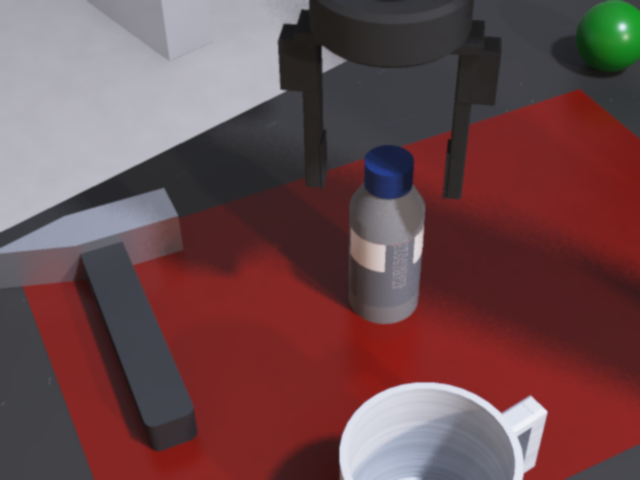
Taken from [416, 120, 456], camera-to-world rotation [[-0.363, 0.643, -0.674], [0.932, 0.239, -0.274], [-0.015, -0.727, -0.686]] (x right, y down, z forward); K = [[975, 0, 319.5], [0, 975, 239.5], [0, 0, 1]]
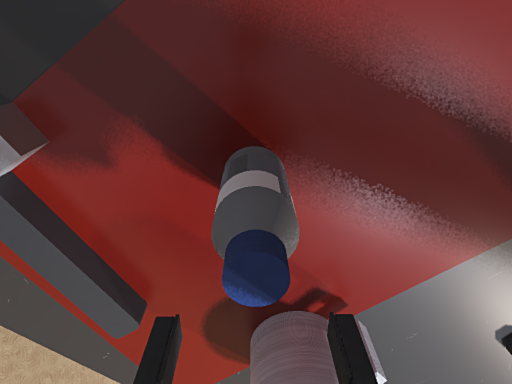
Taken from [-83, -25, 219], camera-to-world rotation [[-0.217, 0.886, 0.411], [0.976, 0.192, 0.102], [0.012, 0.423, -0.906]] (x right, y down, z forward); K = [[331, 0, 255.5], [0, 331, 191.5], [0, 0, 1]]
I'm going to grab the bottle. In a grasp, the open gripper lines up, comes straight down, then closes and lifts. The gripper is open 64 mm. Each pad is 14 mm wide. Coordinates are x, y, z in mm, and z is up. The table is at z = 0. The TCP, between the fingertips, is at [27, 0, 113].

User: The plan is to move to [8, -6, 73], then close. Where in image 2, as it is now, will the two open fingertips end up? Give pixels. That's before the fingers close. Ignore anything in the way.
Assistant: [188, 236] and [311, 234]

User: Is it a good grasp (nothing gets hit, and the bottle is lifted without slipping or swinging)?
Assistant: Yes

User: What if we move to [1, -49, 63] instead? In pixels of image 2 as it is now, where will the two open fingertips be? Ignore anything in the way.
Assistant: [112, 199] and [234, 198]
